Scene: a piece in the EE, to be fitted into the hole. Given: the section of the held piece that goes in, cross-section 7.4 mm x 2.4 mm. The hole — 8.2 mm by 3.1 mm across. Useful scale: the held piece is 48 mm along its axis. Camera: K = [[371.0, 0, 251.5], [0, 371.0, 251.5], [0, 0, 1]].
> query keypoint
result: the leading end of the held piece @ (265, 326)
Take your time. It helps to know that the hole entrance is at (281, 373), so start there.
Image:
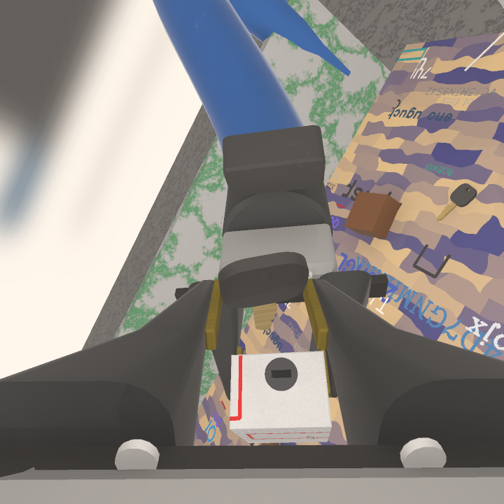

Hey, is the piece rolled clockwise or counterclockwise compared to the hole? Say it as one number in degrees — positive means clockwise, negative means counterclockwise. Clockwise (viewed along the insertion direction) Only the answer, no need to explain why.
-10

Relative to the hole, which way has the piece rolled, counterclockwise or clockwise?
Counterclockwise

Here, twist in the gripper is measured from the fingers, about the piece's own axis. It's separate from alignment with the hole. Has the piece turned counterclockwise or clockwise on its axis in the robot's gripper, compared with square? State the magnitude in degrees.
10° counterclockwise

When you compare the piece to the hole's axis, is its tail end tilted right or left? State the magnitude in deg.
4° right

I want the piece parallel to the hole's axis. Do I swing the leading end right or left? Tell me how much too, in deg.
4° right

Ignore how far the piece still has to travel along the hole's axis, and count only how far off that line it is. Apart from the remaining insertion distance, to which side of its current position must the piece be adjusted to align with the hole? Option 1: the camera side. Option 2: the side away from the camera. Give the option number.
1

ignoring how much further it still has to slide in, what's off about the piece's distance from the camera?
it's too far

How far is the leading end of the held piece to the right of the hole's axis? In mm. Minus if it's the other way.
-1

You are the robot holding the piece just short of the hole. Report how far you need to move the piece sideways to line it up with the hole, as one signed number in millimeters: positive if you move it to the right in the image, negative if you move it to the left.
+1 mm

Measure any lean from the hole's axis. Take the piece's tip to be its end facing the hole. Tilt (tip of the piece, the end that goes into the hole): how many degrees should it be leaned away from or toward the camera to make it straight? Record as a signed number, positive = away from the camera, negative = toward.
-4°

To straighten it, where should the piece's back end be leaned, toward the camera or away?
It should be leaned away from the camera.

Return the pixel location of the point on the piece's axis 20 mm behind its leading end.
(264, 304)

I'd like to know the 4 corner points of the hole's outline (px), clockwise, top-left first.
(270, 370), (291, 369), (291, 377), (271, 378)

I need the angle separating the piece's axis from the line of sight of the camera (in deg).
19

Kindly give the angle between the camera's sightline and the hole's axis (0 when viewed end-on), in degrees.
15

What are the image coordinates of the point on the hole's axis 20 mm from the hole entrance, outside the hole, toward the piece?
(277, 359)

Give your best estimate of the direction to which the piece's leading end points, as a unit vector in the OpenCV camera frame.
[0.05, 0.50, 0.86]

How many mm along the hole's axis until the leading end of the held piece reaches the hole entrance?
Can't tell exactly when looking along the axis: roughly 20 to 37 mm. A look from the side would settle it.

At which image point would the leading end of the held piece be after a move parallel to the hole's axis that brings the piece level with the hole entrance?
(273, 352)

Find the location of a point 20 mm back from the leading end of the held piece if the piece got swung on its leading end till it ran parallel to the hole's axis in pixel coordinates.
(258, 302)
